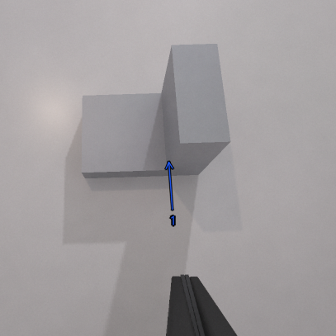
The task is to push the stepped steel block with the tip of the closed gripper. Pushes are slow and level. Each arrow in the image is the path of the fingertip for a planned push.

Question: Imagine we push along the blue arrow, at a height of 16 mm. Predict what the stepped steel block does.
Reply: It slides along with almost no turn.
